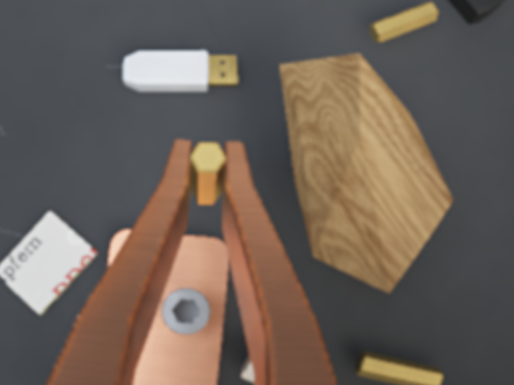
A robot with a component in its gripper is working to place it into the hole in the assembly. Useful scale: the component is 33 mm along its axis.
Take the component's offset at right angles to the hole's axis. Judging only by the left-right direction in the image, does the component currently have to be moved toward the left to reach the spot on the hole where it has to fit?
Yes
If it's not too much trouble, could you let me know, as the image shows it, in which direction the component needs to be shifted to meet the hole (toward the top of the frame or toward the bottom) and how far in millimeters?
Toward the bottom of the frame, 36.5 mm
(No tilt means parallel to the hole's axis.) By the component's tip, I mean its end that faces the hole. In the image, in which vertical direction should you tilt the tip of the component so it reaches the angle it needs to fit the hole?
Up
